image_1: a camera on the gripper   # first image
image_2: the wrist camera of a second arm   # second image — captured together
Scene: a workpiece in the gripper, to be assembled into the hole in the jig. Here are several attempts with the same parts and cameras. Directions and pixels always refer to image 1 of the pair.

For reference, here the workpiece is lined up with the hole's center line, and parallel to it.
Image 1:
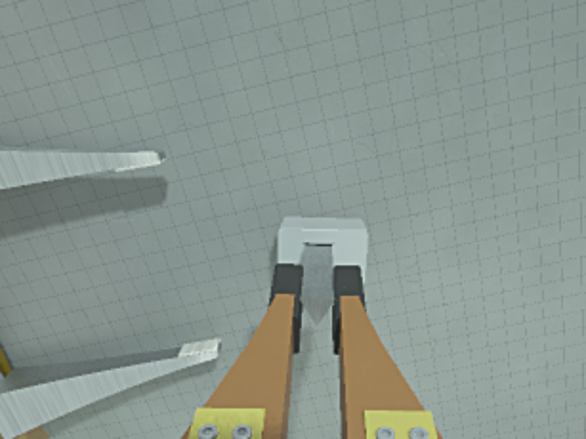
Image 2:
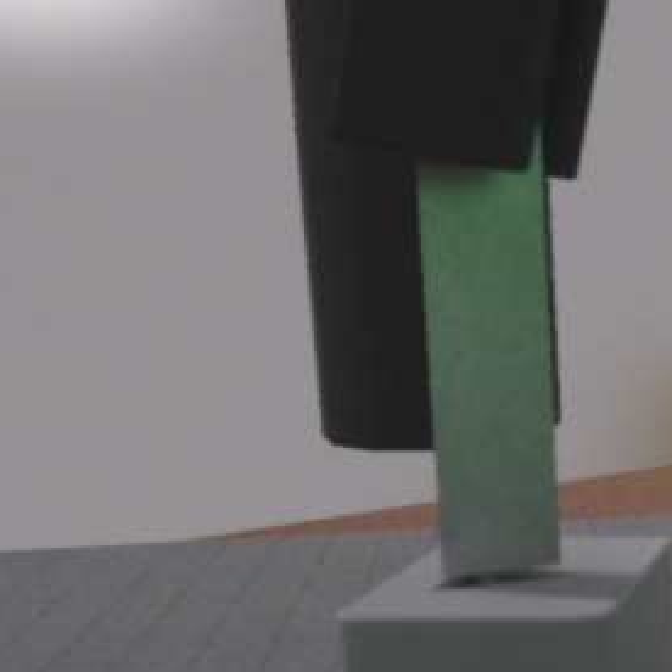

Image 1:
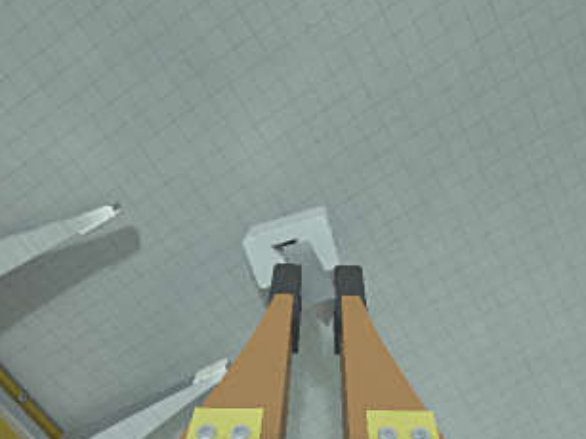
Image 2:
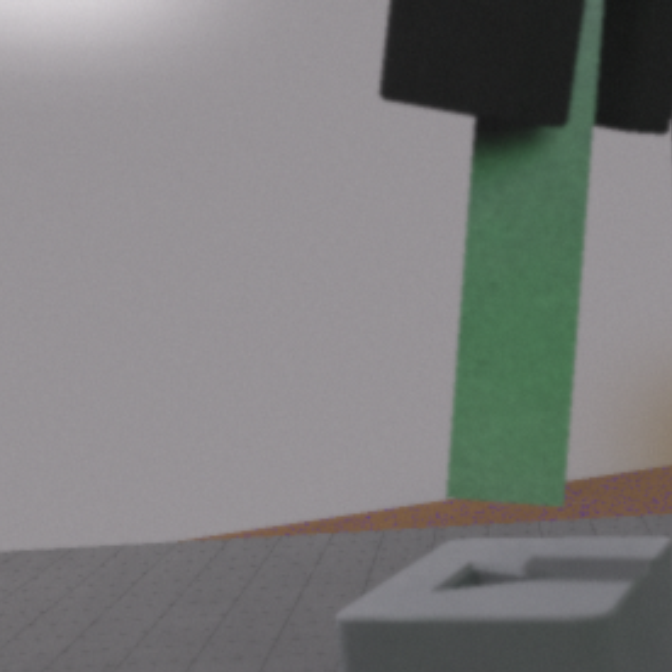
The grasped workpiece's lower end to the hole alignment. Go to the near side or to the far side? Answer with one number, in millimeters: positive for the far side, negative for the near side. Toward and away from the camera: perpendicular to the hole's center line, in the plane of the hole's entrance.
+3.4

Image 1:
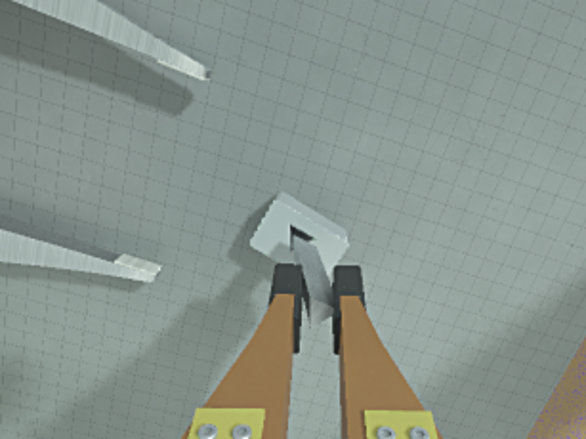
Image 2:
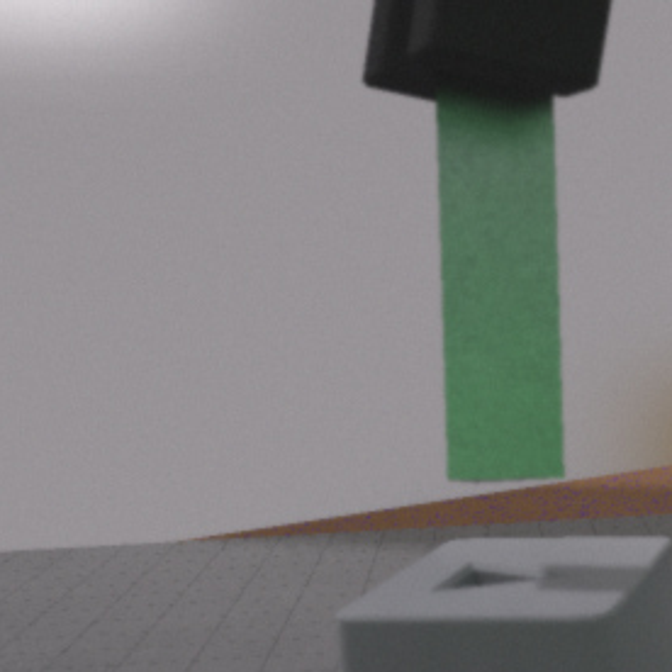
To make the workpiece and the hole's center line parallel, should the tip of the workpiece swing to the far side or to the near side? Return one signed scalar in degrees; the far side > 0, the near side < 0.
+3
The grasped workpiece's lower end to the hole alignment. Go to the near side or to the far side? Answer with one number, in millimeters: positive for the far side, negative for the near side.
-1.1

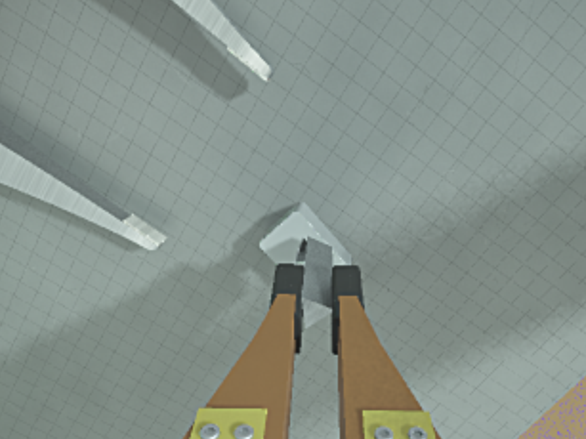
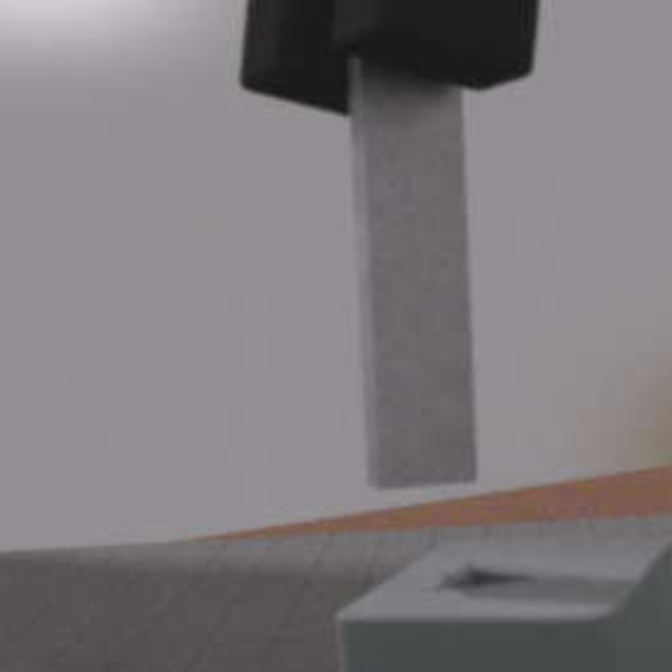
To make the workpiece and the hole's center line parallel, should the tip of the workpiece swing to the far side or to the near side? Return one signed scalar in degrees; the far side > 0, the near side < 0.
+2
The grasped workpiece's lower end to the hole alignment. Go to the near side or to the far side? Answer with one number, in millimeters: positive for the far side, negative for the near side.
+7.4

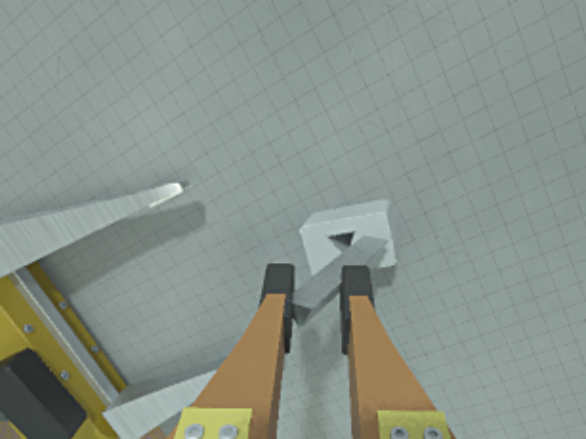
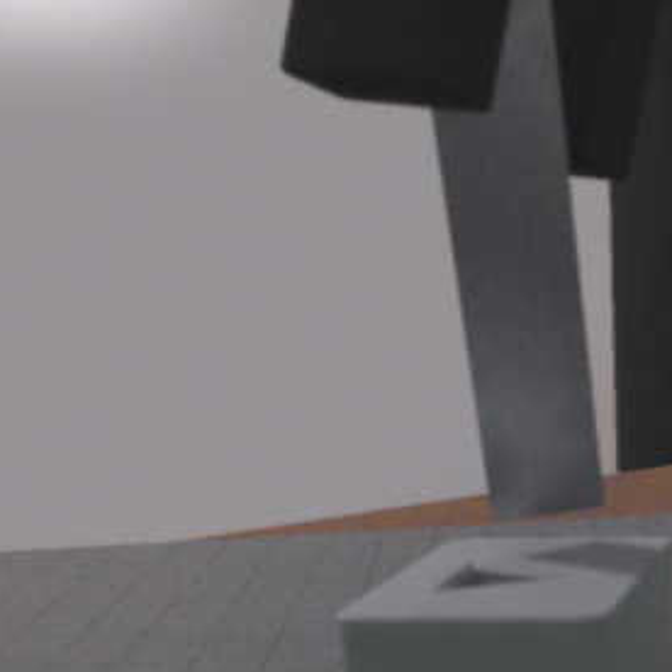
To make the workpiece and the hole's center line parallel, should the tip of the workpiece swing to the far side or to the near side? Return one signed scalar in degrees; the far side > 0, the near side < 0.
+12
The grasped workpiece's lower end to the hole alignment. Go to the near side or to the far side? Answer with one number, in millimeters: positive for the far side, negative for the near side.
+7.2

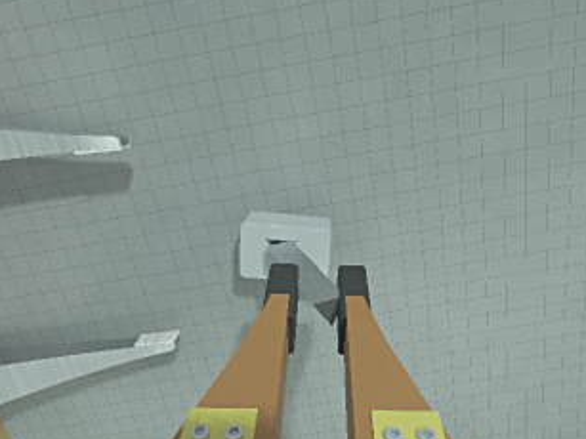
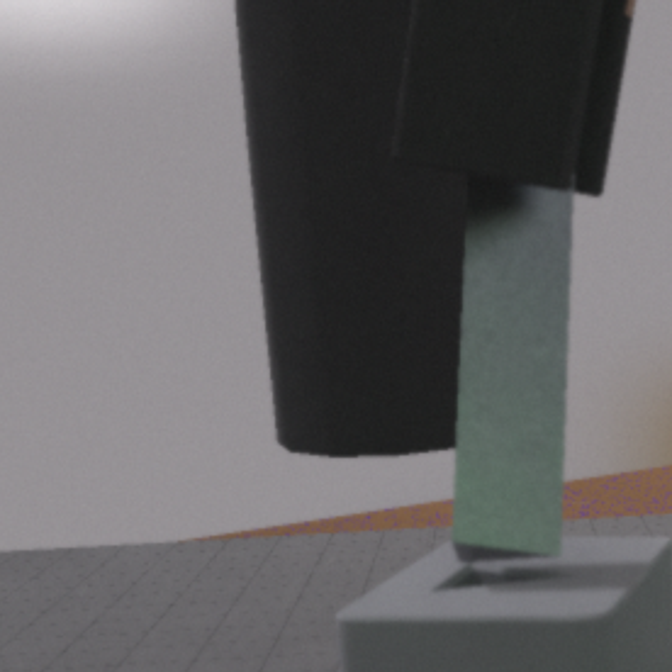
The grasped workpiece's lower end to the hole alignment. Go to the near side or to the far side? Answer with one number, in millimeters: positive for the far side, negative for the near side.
0.0
